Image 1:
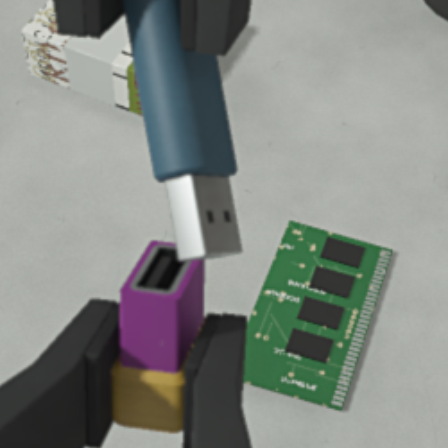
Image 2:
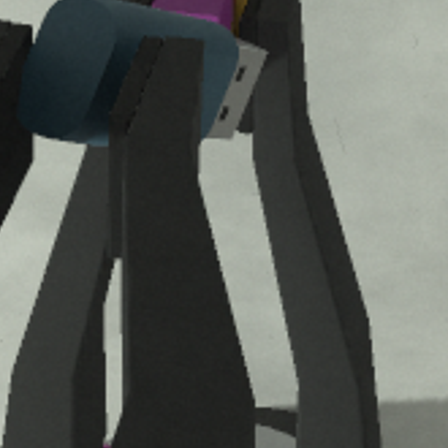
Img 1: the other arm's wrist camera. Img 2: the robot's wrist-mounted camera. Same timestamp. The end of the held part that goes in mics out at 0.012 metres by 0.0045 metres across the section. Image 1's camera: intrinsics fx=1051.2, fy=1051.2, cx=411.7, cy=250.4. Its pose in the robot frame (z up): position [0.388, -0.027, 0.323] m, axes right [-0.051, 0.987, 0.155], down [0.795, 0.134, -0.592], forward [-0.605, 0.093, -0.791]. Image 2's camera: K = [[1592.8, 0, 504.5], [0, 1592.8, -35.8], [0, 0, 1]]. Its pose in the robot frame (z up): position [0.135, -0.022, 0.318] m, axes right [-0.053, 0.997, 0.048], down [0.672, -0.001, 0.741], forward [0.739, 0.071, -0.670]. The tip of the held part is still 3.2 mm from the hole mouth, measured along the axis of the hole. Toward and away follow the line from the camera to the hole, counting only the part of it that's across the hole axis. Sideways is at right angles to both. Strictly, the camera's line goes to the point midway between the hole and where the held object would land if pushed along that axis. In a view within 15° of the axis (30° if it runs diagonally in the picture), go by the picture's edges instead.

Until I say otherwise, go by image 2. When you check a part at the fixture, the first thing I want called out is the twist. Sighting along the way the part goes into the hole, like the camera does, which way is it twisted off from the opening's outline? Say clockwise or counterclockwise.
clockwise

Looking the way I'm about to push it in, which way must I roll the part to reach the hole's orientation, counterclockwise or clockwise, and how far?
Counterclockwise, 12°.

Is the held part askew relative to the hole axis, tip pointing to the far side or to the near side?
far side

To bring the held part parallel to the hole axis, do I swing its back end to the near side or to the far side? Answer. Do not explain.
far side

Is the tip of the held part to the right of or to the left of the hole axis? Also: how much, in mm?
right, 7.1 mm

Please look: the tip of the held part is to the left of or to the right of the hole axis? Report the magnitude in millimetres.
right, 7.1 mm

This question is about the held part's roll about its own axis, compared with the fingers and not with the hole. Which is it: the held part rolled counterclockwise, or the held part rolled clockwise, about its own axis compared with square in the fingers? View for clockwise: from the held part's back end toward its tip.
clockwise
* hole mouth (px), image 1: (164, 268)
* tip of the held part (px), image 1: (212, 257)
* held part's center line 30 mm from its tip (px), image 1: (176, 59)
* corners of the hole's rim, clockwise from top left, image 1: (159, 246), (191, 251), (169, 291), (134, 287)
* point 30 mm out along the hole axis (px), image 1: (164, 78)
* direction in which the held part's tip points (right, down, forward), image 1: [0.18, 0.98, -0.02]
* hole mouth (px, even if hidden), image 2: (181, 70)
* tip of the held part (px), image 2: (235, 89)
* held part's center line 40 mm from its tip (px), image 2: (76, 68)
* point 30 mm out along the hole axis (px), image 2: (134, 195)
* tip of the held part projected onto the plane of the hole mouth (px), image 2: (238, 77)
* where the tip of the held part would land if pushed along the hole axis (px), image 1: (211, 275)
